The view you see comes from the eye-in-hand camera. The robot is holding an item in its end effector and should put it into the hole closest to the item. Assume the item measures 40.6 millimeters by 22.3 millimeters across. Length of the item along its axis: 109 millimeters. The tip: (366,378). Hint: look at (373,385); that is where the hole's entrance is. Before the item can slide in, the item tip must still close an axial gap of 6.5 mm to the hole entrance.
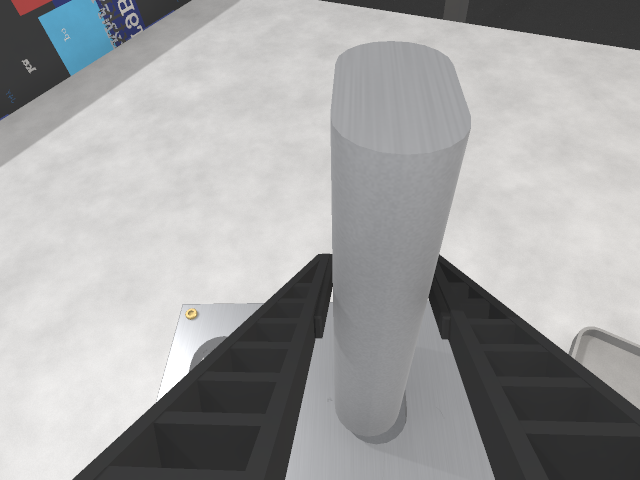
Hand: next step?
Swing the item's top 2° to the left and 5° toward the viewer, pivoting on its tip. Shift the item 3 mm to the right. Then guide it straight in.
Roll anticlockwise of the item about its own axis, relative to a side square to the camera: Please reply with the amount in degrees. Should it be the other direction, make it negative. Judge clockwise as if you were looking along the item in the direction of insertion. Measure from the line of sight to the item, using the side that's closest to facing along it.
6
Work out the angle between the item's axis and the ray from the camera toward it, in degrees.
27
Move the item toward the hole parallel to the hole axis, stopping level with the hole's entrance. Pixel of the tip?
(366,384)
